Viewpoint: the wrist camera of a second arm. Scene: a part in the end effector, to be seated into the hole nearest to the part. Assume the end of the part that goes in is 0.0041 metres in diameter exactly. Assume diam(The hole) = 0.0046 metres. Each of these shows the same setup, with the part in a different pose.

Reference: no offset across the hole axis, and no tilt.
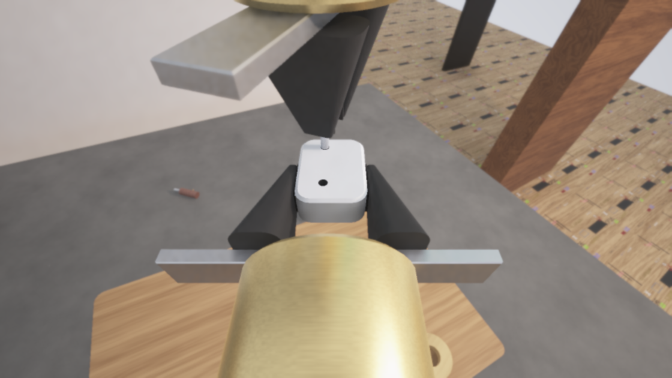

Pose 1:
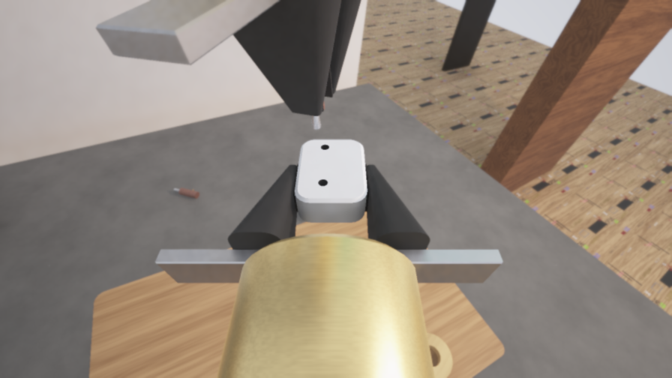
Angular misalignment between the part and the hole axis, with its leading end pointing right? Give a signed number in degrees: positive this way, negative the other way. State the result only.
3.9

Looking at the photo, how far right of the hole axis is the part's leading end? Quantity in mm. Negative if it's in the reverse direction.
-3.6

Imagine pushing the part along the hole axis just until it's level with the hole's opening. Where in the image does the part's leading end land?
(317, 142)

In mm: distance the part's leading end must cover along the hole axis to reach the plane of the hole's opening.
9.7 mm
